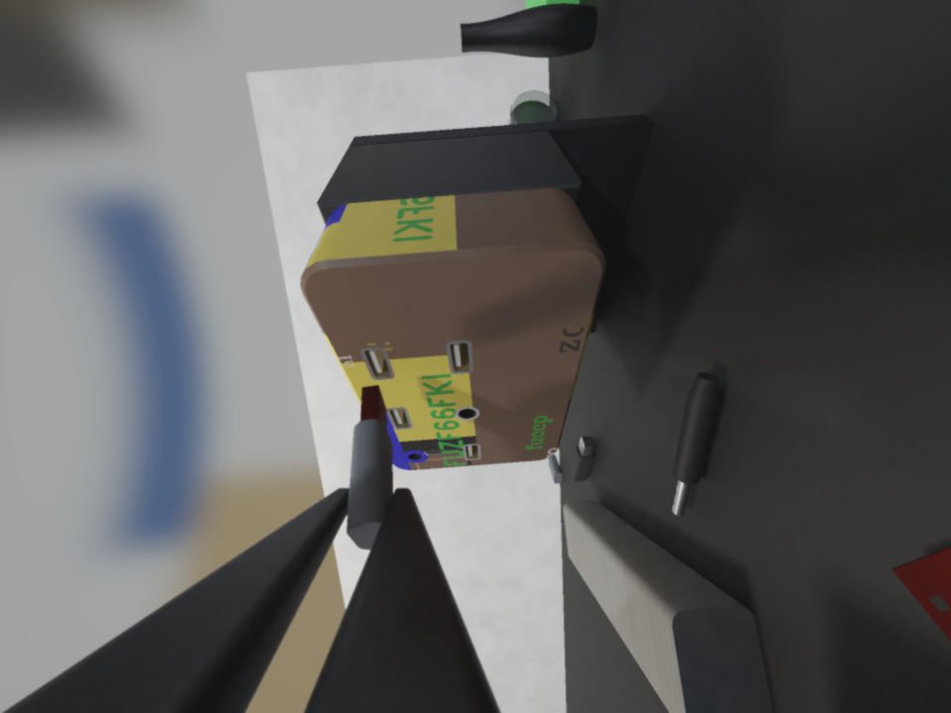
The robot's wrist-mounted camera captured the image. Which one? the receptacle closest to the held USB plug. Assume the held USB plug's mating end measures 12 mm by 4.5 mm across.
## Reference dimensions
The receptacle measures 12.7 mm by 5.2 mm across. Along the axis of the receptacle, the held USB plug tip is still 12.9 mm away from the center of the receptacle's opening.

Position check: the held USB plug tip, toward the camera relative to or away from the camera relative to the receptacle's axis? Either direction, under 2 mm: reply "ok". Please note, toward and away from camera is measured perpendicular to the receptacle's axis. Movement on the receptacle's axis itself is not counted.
ok
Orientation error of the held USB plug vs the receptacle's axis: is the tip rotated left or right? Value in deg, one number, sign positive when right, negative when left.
-6
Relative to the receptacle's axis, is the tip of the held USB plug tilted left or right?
Left
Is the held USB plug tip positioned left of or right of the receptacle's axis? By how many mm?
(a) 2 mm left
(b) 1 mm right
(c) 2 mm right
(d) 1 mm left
b
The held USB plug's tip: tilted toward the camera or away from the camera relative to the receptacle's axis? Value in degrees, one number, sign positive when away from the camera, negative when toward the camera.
4
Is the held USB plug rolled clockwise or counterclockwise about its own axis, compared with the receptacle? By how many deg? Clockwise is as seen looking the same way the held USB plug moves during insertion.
Clockwise, 3°
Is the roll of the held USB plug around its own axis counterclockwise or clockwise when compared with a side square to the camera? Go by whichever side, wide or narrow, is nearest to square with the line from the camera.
Counterclockwise
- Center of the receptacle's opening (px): (378, 364)
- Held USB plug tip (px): (375, 398)
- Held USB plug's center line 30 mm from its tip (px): (372, 506)
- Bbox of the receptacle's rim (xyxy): [363, 349, 391, 378]
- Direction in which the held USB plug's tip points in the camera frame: [-0.18, -0.70, 0.69]
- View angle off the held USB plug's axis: 51°
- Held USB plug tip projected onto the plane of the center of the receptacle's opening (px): (380, 364)
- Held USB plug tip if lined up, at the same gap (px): (372, 399)
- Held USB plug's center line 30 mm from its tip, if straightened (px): (356, 510)
